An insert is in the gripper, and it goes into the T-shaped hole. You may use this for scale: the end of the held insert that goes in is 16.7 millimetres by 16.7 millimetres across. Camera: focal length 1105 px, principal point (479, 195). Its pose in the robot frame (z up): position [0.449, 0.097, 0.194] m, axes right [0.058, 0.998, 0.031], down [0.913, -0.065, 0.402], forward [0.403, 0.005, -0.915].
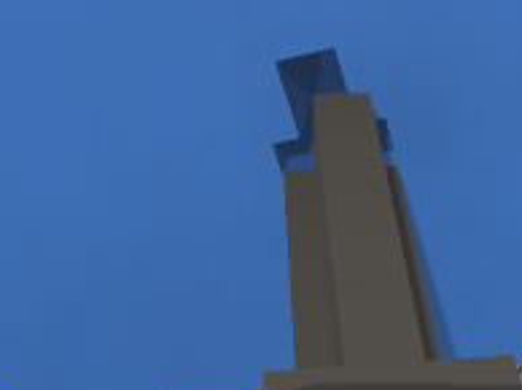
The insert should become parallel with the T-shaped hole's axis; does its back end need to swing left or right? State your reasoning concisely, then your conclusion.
Leading end at (340, 141)
50 mm back along its center line: (374, 365)
If it were straight, that would be at (300, 311)
The difference has a component of 87.2 px right
At about 9.39 px/mm, that's 87.2 / 9.39 = 9.3 mm
Its back end leans asin(9.3 / 50) = 11° that way, so its leading end points left
Answer: Left
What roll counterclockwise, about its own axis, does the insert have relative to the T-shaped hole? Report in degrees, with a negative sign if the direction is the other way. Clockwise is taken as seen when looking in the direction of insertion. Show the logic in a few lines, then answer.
Across its leading end, its midline runs from (290, 142) to (390, 139)
Matched to the T-shaped hole, that would run from (292, 154) to (388, 127)
So it's rolled about 16° clockwise
Answer: -16
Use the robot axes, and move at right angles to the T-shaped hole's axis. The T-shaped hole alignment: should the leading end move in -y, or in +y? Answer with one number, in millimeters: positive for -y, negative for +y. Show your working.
Move right ≈ -3.8 mm, along [0.35, 0.94, 0.00]
Move away from the camera ≈ -1.7 mm, along [0.94, -0.35, 0.00]
y: -3.8 × 0.94 + -1.7 × -0.35 = -3.0 mm
Answer: 3.0
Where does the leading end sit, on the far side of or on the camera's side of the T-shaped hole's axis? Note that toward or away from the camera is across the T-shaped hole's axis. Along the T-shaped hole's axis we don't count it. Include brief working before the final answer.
Leading end at (340, 141), T-shaped hole at (322, 110)
Gap along the axis ≈ 6.0 mm
Pushed straight in, it lands at (344, 126)
Its miss has a component of 10.4 px away from the camera
Scale that way ≈ 6.22 px/mm
Offset = 10.4 / 6.22 = 1.7 mm
Answer: Far side
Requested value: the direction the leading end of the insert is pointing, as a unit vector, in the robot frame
[-0.16, -0.14, -0.98]
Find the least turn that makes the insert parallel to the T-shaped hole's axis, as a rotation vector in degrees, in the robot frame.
[8, -9, 0]
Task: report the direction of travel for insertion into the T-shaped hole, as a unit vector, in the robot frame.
[0.00, 0.00, -1.00]
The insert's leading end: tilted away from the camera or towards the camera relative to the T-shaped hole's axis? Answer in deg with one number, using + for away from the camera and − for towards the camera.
-6
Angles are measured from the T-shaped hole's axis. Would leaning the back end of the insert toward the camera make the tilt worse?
No
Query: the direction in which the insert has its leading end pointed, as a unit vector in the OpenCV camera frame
[-0.18, -0.53, 0.83]
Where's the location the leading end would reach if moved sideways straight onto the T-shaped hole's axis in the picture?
(317, 123)
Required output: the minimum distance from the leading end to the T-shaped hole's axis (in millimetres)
4.2
